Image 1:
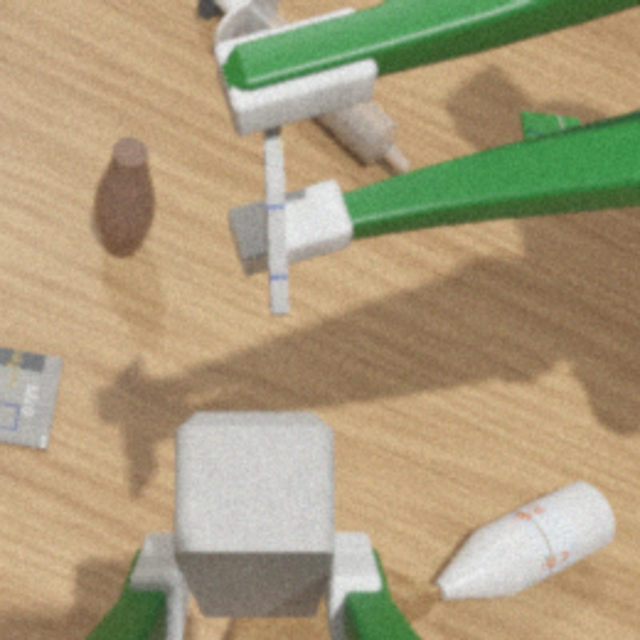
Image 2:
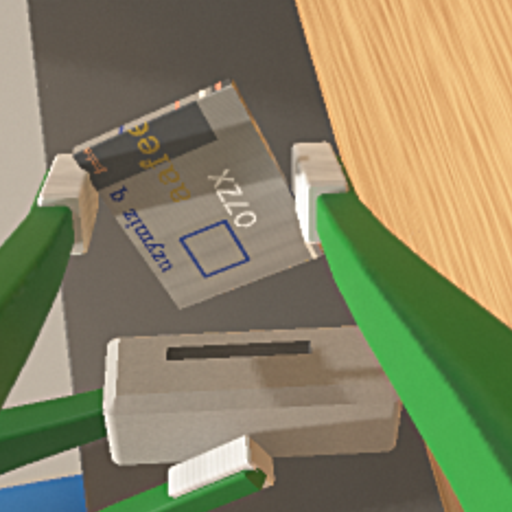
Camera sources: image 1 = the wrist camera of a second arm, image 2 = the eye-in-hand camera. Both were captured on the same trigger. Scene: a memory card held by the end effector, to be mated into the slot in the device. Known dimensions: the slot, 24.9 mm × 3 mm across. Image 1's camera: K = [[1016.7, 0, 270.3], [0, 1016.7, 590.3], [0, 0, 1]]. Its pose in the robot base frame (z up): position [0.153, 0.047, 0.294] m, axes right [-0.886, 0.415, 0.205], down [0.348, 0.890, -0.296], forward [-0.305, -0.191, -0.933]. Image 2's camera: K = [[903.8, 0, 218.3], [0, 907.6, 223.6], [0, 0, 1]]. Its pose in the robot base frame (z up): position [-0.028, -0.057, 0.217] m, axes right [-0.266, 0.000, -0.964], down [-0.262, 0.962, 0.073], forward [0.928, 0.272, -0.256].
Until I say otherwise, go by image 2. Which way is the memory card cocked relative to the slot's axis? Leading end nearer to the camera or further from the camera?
nearer
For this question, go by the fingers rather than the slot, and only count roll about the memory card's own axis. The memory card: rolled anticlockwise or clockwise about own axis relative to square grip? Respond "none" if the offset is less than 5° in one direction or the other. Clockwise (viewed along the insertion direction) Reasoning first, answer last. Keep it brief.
Across its leading end, its midline runs from (180, 305) to (323, 251)
Square in the fingers, that would run from (180, 306) to (323, 250)
So it's rolled about 1° clockwise
Answer: none
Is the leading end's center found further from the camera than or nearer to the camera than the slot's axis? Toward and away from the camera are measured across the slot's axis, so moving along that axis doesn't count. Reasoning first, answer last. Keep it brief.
Image 2: leading end at (250, 279), slot at (239, 350)
Image 1: leading end at (278, 315), slot at (240, 466)
Let g be the gap along the axis, d the offset away from image 2's camera, and s the offset to the right in image 2
s ≈ 2.0 mm
In image 2 it looks 10.7 mm out along the axis: 0.67 g + 0.75 d - 0.01 s = 10.7
In image 1 it looks 20.3 mm out along the axis: 0.96 g - 0.02 d - 0.28 s = 20.3
Solving: g = 21.6 mm, d = -5.0 mm
Answer: nearer
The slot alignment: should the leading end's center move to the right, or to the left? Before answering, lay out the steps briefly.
Leading end at (250, 279), slot at (239, 350)
Gap along the axis ≈ 21.7 mm
Pushed straight in, it lands at (250, 372)
Its miss has a component of 11.6 px to the right
Scale that way ≈ 5.87 px/mm
Offset = 11.6 / 5.87 = 2.0 mm
Answer: left
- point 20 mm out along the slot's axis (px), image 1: (241, 321)
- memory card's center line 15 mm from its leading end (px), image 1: (274, 197)
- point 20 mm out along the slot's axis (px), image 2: (237, 265)
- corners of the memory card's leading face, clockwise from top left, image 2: (180, 301), (322, 246), (324, 255), (180, 310)
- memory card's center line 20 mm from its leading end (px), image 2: (190, 183)
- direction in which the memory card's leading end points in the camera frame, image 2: [0.44, 0.70, 0.56]
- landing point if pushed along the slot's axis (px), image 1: (279, 470)
